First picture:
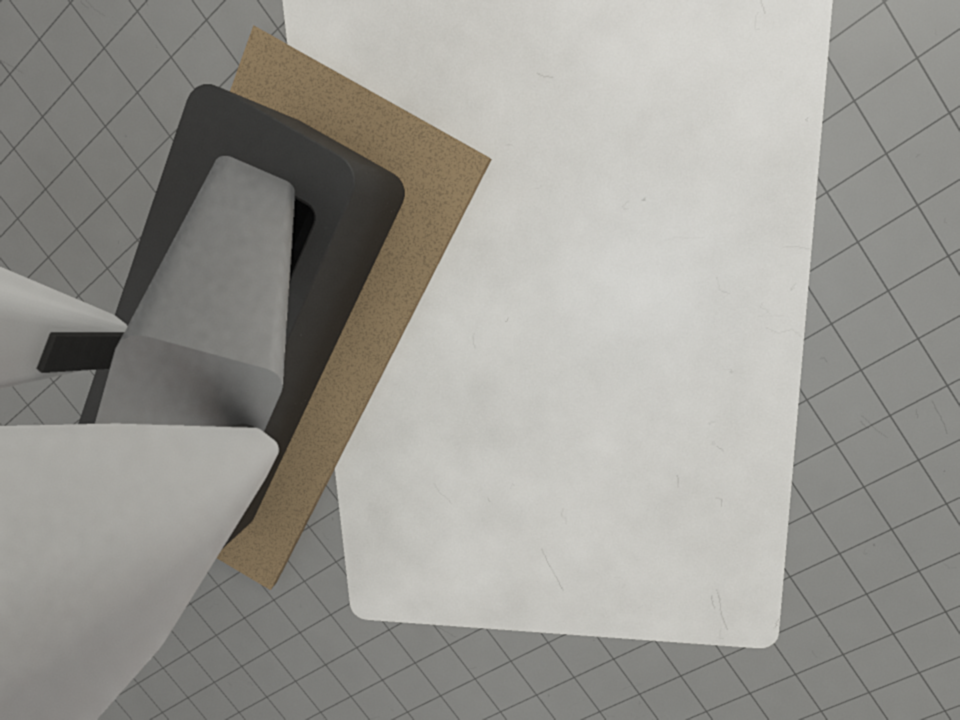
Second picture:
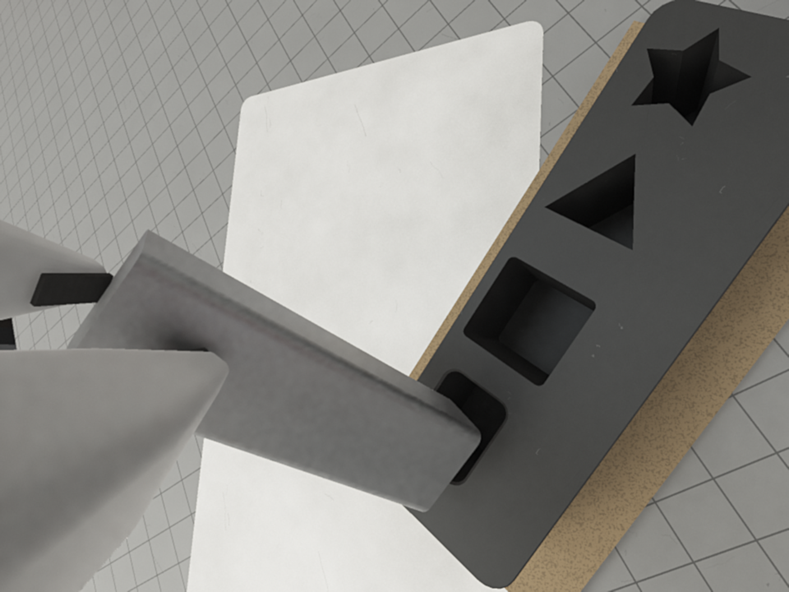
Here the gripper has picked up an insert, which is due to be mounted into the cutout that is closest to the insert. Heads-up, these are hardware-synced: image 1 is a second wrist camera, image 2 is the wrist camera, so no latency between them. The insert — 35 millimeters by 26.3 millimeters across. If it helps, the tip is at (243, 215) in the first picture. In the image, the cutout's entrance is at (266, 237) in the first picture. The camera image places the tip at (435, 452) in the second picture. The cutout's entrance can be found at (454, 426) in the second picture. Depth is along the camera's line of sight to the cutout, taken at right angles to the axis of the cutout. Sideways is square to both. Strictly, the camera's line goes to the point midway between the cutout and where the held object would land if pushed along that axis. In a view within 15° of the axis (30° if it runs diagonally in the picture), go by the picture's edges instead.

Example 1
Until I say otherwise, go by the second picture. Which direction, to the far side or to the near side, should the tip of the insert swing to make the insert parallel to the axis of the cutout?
Far side
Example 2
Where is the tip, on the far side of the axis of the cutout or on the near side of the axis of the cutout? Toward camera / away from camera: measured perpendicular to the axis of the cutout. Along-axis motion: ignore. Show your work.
The second picture: tip at (435, 452), cutout at (454, 426)
The first picture: tip at (243, 215), cutout at (266, 237)
Let g be the gap along the axis, d the offset away from the second picture's camera, and s the offset downward in the second picture
s ≈ 6.2 mm
In the second picture it looks 9.9 mm out along the axis: 0.36 g + 0.93 d - 0.04 s = 9.9
In the first picture it looks 6.9 mm out along the axis: 0.5 g - 0.75 d + 0.43 s = 6.9
Solving: g = 15.7 mm, d = 4.8 mm
So: Far side
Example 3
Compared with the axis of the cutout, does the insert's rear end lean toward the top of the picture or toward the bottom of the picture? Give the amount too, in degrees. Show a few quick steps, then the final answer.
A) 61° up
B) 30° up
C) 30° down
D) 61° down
Tip at (435, 452)
50 mm back along its center line: (329, 404)
If it were straight, that would be at (364, 484)
The difference has a component of 90.0 px toward the top of the picture
At about 3.6 px/mm, that's 90.0 / 3.6 = 25.0 mm
Its rear end leans asin(25.0 / 50) = 30° that way, so its tip points toward the bottom of the picture
So: B
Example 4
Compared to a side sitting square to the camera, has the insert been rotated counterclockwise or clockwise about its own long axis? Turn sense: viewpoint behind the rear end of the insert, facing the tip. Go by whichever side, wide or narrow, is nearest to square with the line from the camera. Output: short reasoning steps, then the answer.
Across its tip, its midline runs from (407, 489) to (464, 414)
Square to the camera, that would run from (416, 500) to (452, 406)
So it's rolled about 22° clockwise
So: Clockwise
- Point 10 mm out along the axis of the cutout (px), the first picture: (251, 237)
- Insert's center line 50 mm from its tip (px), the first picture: (226, 275)
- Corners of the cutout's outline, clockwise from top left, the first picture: (251, 173), (317, 211), (280, 298), (217, 262)
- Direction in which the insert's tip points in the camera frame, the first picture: [-0.25, -0.54, 0.80]
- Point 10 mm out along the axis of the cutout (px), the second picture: (445, 429)
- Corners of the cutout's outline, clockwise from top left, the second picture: (451, 366), (510, 410), (457, 488), (403, 439)
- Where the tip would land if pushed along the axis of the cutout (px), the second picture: (450, 445)
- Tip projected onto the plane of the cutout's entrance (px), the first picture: (267, 216)
